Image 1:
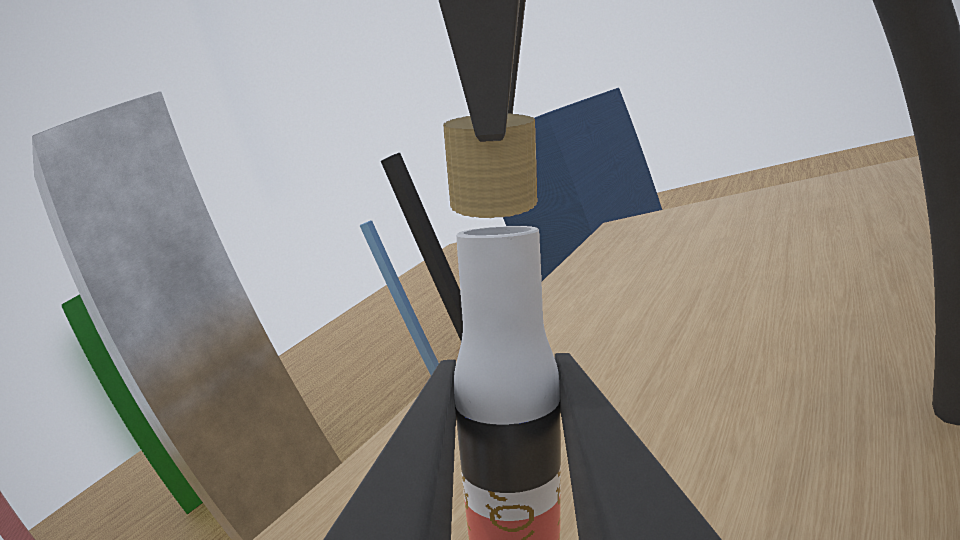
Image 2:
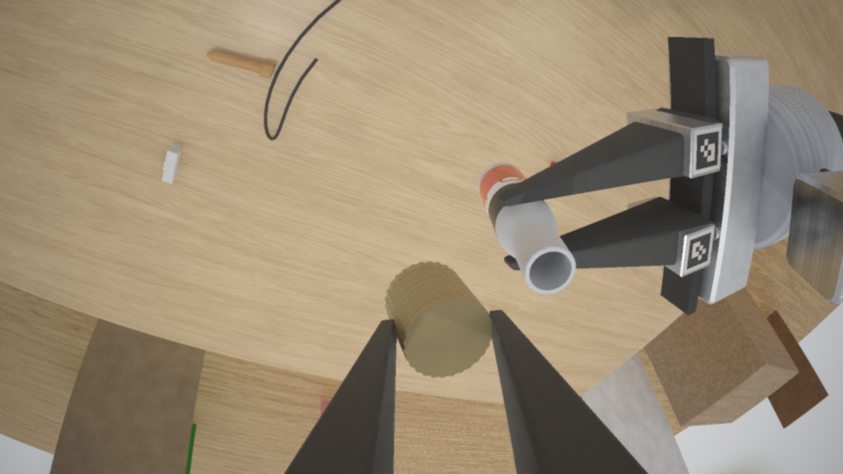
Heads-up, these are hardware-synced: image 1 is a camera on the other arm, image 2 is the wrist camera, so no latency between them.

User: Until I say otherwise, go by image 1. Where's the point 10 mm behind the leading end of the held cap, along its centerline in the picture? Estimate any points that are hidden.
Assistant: [491, 161]
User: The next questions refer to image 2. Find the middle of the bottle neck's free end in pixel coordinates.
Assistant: [550, 271]
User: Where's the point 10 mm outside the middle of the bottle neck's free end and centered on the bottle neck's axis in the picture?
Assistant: [561, 291]
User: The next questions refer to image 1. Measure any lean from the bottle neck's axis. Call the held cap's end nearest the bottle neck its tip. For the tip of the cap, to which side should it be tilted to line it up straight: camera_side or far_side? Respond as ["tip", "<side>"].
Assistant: ["tip", "camera_side"]
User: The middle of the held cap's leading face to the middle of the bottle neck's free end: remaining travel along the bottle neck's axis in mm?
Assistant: 3 mm
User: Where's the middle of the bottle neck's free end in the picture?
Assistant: [497, 230]
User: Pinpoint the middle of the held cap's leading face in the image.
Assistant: [493, 202]
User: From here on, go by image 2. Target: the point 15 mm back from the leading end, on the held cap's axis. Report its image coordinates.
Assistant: [443, 329]
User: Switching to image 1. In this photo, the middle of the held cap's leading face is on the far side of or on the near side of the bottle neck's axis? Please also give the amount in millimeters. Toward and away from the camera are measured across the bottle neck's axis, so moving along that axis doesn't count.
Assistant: Far side, 33 mm
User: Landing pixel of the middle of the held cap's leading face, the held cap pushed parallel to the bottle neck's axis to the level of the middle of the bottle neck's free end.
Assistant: [494, 215]
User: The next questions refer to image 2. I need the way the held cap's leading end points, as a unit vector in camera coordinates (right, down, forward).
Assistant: [-0.27, -0.35, 0.90]
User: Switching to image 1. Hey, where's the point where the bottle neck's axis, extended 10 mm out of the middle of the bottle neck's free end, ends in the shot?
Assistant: [493, 171]
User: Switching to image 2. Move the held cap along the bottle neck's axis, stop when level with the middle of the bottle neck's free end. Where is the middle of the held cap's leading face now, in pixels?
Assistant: [424, 292]
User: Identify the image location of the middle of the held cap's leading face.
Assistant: [424, 298]
